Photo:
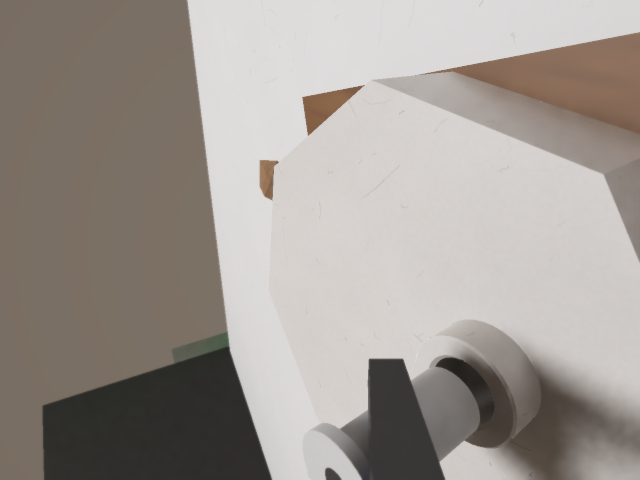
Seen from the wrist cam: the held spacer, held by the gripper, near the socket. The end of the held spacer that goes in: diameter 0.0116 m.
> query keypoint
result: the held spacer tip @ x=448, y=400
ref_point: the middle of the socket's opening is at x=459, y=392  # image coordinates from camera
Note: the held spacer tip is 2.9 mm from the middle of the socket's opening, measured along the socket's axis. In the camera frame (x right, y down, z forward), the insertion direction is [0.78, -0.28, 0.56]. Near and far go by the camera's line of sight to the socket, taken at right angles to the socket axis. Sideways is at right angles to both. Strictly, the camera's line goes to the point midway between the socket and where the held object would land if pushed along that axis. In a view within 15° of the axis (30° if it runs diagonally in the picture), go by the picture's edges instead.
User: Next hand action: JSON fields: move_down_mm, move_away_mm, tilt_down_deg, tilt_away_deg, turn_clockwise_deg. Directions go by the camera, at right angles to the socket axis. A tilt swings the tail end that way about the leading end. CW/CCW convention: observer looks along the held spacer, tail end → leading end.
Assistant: {"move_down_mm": 0.1, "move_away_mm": 0.1, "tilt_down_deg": 0, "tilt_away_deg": 0, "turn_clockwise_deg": 0}
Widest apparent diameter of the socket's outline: 78 px
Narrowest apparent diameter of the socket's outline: 45 px
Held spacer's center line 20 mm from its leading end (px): x=357, y=470
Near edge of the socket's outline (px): x=478, y=378
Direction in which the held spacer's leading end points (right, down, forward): [0.78, -0.28, 0.56]
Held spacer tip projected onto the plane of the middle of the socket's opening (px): x=459, y=392
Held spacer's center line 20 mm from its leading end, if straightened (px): x=357, y=470
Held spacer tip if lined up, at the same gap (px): x=448, y=401
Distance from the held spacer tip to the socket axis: 0.0001 m
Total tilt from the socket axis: 0°
